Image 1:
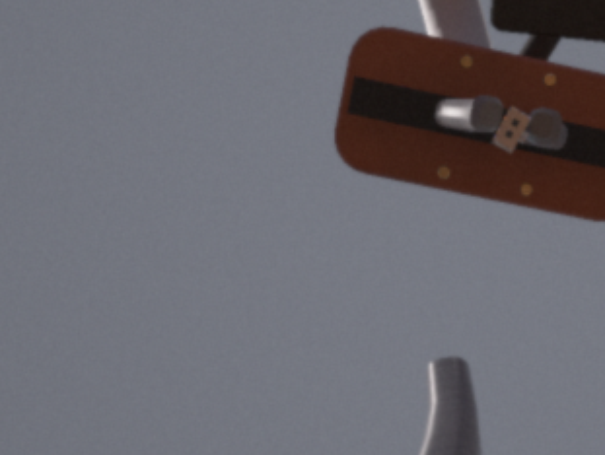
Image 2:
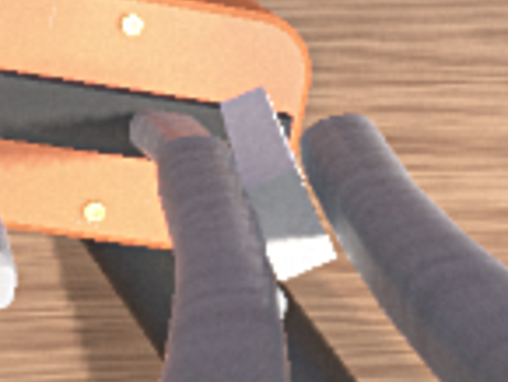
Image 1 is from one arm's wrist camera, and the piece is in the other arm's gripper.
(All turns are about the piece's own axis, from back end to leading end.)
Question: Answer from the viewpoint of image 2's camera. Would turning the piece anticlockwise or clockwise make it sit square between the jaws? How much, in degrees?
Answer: 18° clockwise

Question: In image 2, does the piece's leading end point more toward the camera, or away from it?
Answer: away

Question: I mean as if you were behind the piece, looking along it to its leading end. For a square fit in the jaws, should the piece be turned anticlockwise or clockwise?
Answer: clockwise
